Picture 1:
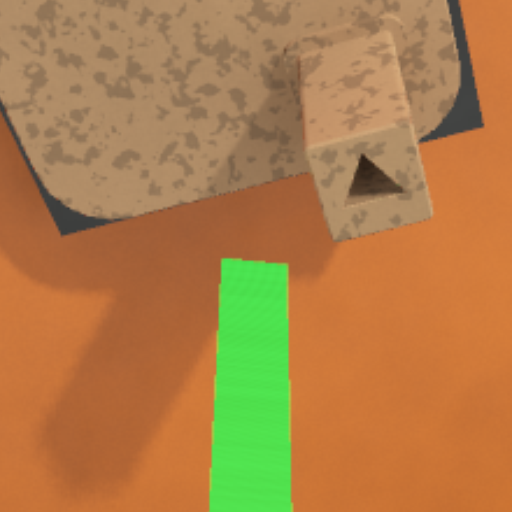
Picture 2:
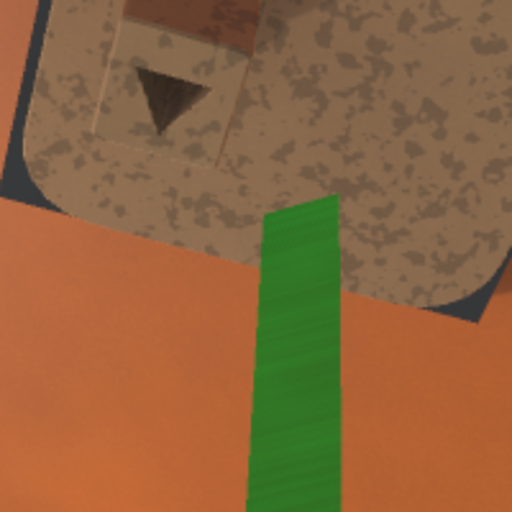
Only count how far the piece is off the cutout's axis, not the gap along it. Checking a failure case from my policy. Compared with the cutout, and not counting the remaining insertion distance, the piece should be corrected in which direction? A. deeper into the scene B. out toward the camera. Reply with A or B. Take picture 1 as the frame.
B
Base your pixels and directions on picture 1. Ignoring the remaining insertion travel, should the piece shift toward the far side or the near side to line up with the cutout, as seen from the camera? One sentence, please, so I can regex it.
It should shift toward the near side.
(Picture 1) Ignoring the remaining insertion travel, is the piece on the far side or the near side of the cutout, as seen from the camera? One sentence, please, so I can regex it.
It is on the far side.
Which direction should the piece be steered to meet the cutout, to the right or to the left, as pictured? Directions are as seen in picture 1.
It should be steered to the right.
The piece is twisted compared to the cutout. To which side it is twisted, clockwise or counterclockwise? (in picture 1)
Counterclockwise
